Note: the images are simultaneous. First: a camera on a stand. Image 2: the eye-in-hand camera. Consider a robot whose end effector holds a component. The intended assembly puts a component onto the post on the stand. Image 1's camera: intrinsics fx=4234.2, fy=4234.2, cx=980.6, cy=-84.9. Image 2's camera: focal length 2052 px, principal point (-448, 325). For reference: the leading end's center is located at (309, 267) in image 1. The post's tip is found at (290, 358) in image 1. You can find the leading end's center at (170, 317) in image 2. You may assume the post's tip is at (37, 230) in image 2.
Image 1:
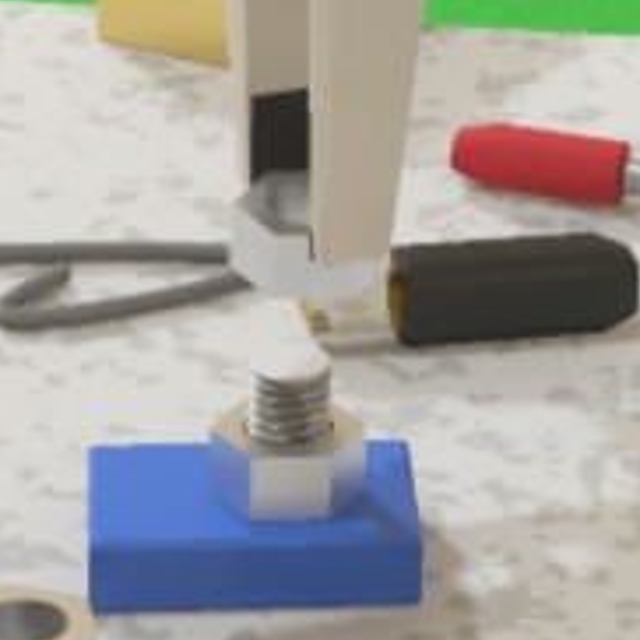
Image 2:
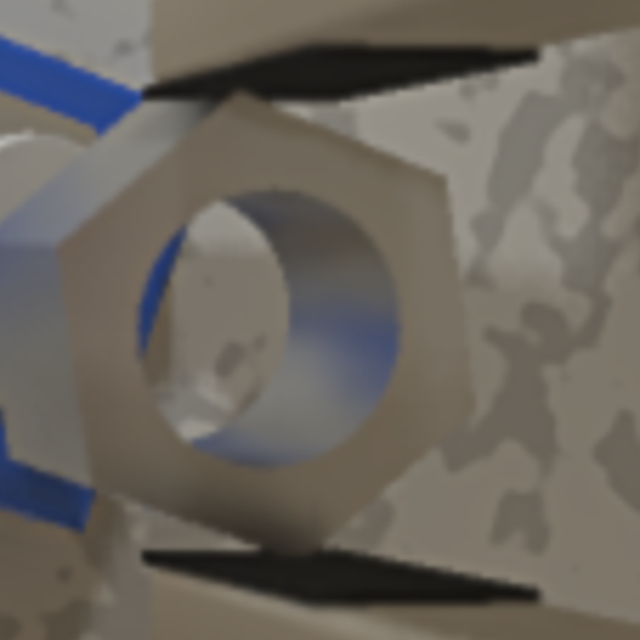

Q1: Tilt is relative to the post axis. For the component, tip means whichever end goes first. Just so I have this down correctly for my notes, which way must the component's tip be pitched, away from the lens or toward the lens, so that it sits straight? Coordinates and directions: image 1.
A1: Toward
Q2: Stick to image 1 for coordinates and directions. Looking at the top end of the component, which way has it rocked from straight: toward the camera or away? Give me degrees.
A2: Toward the camera, 3°
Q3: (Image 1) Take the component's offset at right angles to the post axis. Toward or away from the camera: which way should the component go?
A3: Away from the camera
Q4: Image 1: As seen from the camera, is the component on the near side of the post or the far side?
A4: near
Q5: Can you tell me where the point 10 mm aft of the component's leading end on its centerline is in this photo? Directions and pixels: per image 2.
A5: (268, 329)
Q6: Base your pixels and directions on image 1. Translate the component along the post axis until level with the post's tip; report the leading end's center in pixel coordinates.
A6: (306, 373)
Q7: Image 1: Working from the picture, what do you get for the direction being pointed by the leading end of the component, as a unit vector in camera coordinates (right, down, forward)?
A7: [-0.11, 0.91, 0.39]
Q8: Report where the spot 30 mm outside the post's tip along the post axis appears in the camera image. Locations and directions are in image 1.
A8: (296, 165)
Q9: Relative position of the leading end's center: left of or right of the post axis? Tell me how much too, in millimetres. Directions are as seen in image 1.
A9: right, 2 mm
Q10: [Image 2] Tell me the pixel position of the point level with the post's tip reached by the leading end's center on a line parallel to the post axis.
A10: (41, 318)
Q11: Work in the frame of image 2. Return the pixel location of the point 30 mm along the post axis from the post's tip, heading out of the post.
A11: (302, 199)
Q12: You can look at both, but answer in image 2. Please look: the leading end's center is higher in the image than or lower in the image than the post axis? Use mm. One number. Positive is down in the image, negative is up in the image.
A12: +5
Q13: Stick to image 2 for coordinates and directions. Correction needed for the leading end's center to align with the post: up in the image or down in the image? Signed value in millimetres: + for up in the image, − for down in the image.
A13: +5
